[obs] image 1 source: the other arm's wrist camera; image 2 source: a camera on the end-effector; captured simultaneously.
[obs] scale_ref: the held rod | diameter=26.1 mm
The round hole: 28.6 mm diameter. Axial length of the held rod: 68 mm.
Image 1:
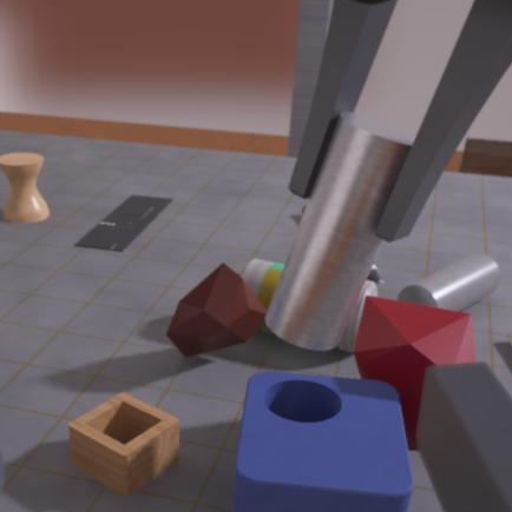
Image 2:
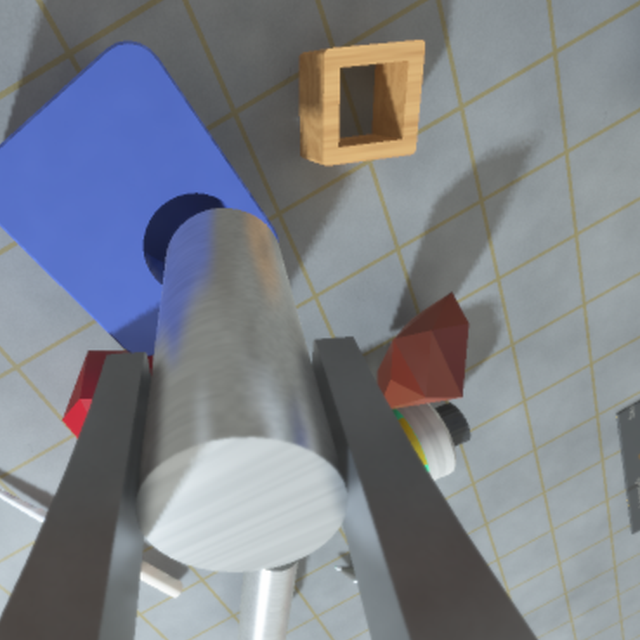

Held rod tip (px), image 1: (301, 329)
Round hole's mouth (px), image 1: (302, 400)
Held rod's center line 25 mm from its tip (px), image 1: (328, 262)
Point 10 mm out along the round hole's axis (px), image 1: (305, 376)
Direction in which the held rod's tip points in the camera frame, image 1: [-0.26, 0.79, 0.56]
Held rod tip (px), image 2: (223, 264)
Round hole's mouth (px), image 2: (194, 246)
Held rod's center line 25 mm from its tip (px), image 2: (227, 324)
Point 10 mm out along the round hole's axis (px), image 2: (201, 256)
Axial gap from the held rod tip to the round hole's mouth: 30 mm
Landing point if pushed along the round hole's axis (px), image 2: (198, 232)
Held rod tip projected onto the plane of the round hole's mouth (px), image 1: (293, 403)

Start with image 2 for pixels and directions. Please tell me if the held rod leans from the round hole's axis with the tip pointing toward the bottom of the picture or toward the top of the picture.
Up

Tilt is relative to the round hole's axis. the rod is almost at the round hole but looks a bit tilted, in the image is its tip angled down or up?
its tip is angled up.

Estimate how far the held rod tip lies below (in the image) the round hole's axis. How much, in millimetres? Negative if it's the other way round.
-4

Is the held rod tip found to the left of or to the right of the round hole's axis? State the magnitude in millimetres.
Right, 1 mm

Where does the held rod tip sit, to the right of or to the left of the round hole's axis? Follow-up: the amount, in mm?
Right, 1 mm

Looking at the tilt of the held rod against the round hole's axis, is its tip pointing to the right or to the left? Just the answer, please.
Right

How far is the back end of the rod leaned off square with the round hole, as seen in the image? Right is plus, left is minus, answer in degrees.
-11°

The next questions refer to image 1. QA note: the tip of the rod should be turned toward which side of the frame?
Right
